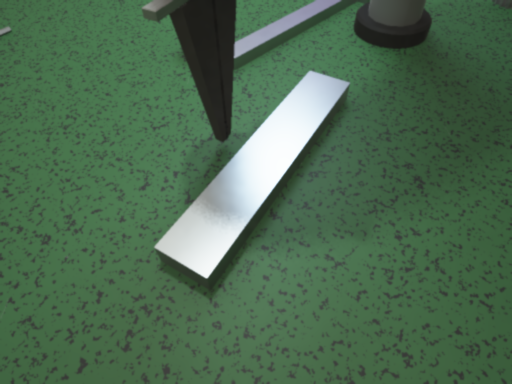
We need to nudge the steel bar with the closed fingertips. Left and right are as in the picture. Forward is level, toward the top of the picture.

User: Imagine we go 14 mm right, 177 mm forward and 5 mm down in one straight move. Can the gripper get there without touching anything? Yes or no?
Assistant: No
